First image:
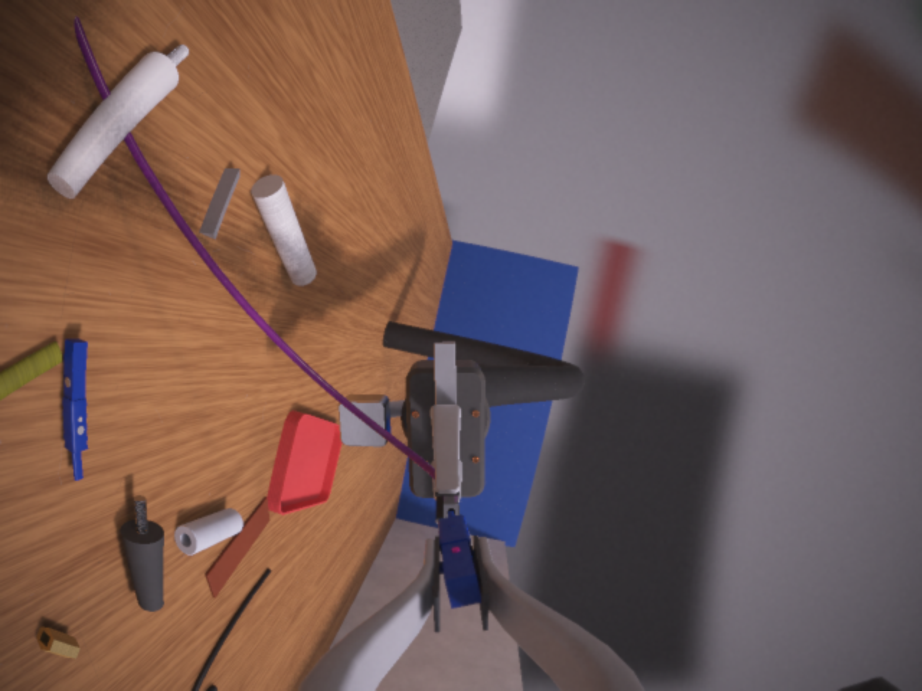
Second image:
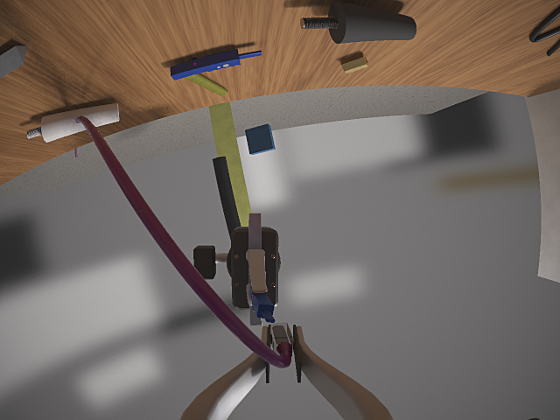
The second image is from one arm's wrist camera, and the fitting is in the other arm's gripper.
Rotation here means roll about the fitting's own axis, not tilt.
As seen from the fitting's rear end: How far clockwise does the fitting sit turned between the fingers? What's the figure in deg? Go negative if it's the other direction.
-11
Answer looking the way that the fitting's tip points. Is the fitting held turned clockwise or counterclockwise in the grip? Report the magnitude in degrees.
Counterclockwise, 11°
